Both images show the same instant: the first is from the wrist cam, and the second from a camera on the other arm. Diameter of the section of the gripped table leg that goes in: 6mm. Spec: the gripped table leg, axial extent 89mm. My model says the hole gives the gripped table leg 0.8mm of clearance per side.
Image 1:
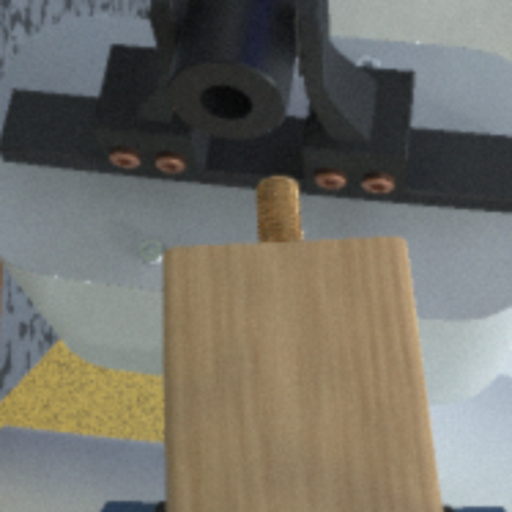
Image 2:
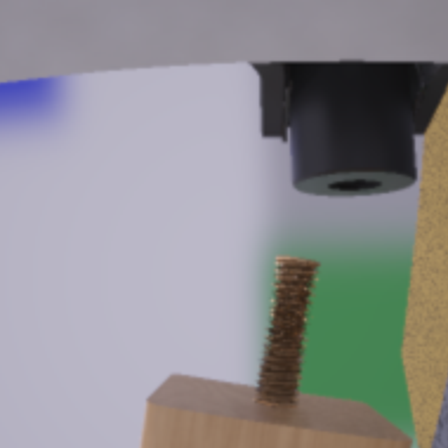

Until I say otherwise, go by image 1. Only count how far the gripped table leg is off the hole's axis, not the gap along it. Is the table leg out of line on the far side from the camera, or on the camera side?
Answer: On the far side from the camera, 3 mm.
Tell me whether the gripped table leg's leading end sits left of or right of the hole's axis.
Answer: Right
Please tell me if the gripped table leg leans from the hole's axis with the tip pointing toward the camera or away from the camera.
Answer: Away
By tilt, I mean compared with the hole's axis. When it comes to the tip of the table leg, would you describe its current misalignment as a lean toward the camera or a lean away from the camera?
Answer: Away
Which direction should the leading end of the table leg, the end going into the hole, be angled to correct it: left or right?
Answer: right
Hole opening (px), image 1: x=226, y=102
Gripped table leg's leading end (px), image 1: x=276, y=188
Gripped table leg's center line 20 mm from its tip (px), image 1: x=285, y=314
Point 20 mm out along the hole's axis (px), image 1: x=201, y=220
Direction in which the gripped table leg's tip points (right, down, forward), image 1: [-0.09, -0.74, 0.67]
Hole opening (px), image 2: x=354, y=185
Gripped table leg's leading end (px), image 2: x=298, y=259
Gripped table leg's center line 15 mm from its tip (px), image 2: x=279, y=376
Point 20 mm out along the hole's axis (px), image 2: x=361, y=332
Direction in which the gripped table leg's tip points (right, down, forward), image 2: [0.16, -0.99, 0.05]
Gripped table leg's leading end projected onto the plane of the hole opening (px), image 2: x=295, y=179
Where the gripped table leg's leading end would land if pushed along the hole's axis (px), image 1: x=286, y=128
